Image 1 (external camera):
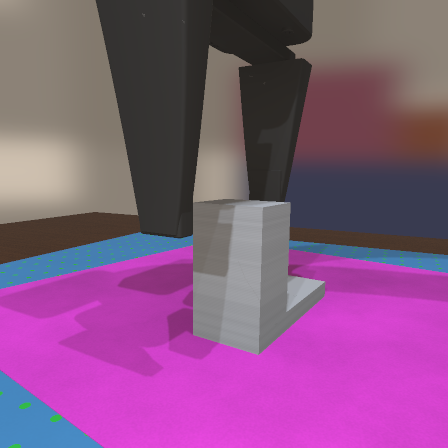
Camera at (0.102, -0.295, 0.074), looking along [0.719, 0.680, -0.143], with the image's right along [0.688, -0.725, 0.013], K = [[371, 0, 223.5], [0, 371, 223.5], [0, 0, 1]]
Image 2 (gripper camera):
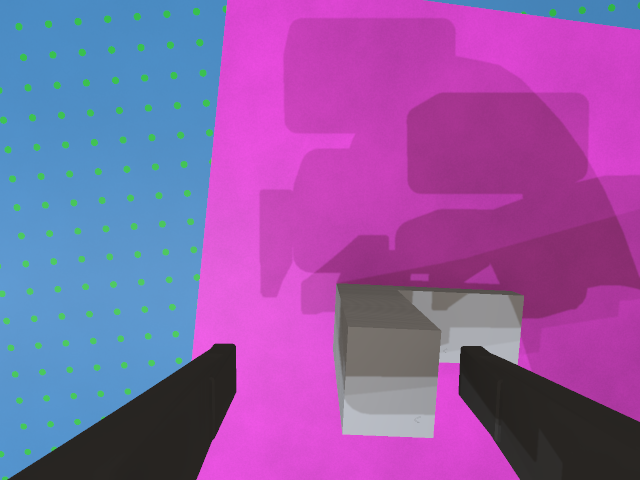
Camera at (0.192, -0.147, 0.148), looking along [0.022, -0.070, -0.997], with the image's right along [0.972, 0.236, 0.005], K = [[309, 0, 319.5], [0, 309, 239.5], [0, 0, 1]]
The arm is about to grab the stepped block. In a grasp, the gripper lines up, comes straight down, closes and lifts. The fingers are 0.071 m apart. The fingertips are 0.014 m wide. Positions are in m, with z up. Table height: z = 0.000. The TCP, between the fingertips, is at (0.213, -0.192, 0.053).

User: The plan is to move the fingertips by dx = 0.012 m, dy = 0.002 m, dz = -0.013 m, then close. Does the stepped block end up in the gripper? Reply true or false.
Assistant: true
